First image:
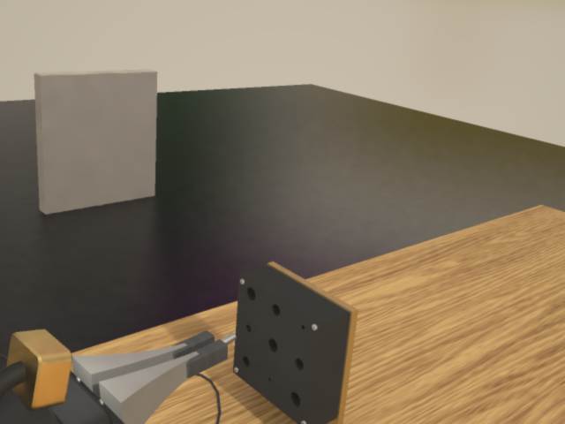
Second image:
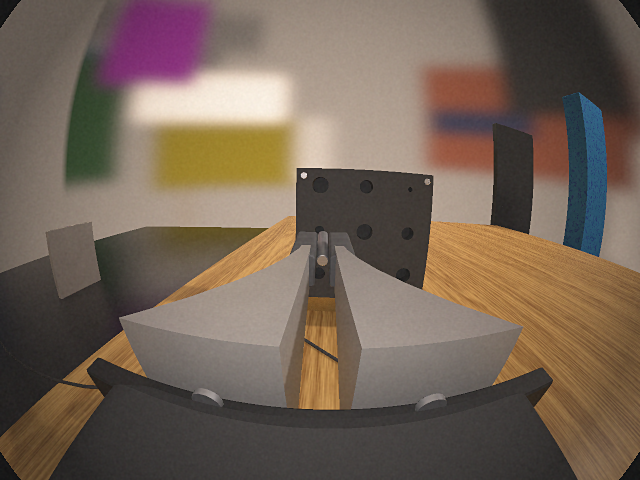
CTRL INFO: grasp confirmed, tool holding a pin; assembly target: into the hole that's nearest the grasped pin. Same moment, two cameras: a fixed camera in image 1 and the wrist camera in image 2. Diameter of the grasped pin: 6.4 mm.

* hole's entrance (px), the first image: (248, 328)
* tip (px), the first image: (234, 335)
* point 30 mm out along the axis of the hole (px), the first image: (220, 338)
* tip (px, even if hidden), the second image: (323, 235)
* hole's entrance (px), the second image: (319, 230)
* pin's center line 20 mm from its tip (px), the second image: (322, 248)
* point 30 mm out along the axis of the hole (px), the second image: (316, 238)
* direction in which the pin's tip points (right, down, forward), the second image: [0.02, -0.39, 0.92]
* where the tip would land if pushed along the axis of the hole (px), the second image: (324, 230)
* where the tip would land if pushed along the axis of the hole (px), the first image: (250, 330)

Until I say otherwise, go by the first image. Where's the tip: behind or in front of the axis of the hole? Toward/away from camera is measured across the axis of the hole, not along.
in front

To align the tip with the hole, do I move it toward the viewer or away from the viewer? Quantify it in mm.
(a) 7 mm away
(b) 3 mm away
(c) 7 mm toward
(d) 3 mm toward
b

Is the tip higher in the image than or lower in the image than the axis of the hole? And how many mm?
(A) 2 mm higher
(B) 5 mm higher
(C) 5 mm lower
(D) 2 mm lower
D

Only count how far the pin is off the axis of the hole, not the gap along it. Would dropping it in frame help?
No

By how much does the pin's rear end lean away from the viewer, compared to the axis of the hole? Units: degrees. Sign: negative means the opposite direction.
5
